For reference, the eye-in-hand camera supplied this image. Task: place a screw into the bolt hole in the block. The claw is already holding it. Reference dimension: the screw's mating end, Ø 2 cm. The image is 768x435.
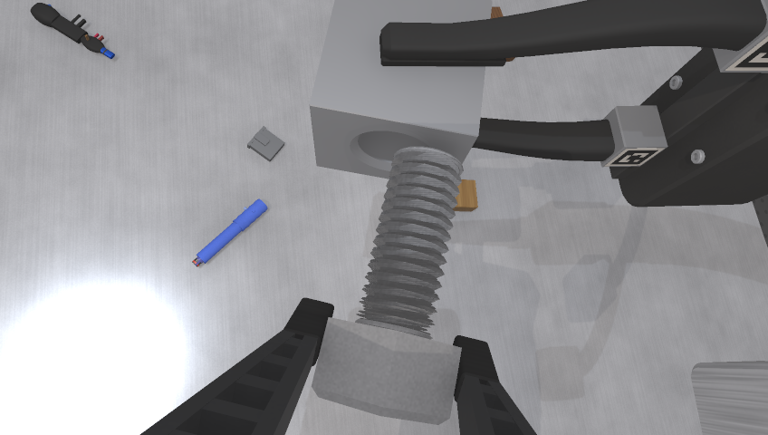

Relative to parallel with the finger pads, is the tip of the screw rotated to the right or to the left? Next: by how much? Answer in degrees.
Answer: 1° left
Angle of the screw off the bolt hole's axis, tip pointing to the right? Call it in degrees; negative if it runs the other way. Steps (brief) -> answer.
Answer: Tip at (428, 161)
50 mm back along its center line: (389, 346)
If it were straight, that would be at (402, 348)
The difference has a component of 12.4 px to the left
At about 4.14 px/mm, that's 12.4 / 4.14 = 3.0 mm
Its rear end leans asin(3.0 / 50) = 3° that way, so its tip points to the right
Final answer: 3
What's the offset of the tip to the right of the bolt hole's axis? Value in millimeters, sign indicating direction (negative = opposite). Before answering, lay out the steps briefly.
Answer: Tip at (428, 161), bolt hole at (392, 153)
Gap along the axis ≈ 3.8 mm
Pushed straight in, it lands at (430, 149)
Its miss has a component of 36.9 px to the right
Scale that way ≈ 3.53 px/mm
Offset = 36.9 / 3.53 = 10.5 mm
Final answer: 10.5
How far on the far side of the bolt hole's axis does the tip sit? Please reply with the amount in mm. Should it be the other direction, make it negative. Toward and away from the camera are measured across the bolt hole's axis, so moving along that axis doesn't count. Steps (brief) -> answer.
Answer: Tip at (428, 161), bolt hole at (392, 153)
Gap along the axis ≈ 3.8 mm
Pushed straight in, it lands at (430, 149)
Its miss has a component of 9.5 px nearer to the camera
Scale that way ≈ 1.66 px/mm
Offset = 9.5 / 1.66 = 5.7 mm
Final answer: -5.7
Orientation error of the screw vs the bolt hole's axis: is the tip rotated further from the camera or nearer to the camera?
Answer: nearer
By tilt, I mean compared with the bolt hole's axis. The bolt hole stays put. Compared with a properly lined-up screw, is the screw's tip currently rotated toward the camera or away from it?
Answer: The tip is rotated 3° toward the camera.
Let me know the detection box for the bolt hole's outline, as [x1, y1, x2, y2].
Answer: [356, 134, 427, 169]
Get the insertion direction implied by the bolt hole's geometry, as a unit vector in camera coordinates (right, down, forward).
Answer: [0.16, -0.93, 0.33]
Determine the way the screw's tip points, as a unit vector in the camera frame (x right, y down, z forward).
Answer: [0.22, -0.94, 0.28]
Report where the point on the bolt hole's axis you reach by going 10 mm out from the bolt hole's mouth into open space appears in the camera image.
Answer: (386, 184)
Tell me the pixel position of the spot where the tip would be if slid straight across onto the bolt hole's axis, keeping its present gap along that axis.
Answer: (390, 165)
